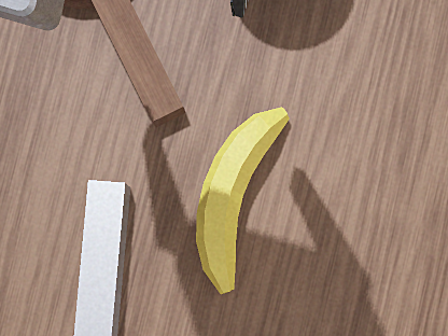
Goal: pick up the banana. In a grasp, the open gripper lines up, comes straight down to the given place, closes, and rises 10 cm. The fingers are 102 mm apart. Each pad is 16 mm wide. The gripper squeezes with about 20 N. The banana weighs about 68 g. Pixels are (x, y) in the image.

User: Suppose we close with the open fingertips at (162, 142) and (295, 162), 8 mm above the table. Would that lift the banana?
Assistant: Yes
